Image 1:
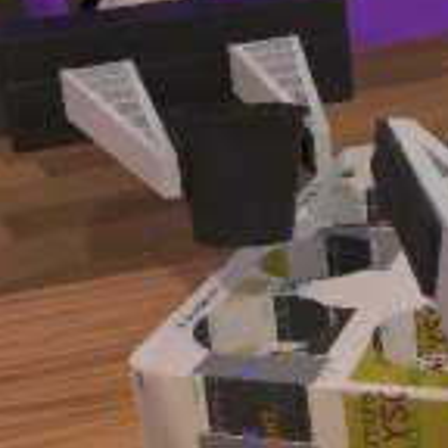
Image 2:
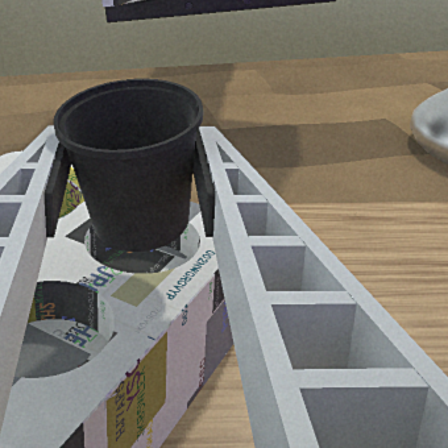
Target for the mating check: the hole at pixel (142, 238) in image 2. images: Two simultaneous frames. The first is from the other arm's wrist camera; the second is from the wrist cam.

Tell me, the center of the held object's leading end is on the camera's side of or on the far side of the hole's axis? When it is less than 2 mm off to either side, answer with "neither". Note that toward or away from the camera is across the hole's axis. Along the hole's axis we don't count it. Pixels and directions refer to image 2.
Camera's side
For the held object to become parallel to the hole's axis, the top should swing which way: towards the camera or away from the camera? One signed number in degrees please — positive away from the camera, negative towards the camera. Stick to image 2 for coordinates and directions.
7
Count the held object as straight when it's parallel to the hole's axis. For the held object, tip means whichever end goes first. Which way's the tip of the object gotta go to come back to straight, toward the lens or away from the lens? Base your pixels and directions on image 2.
Toward
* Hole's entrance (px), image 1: [263, 323]
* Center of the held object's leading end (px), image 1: [243, 237]
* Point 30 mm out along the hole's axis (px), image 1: [249, 214]
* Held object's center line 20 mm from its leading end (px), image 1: [240, 164]
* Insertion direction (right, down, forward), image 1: [0.13, 0.97, 0.22]
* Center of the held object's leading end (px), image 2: [141, 219]
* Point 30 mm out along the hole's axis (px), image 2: [143, 154]
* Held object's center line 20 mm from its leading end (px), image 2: [134, 161]
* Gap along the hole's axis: 18.1 mm
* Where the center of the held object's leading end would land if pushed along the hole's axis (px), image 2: [141, 271]
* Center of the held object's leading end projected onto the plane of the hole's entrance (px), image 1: [251, 299]
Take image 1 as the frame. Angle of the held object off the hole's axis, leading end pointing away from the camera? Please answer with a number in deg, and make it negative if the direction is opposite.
-8
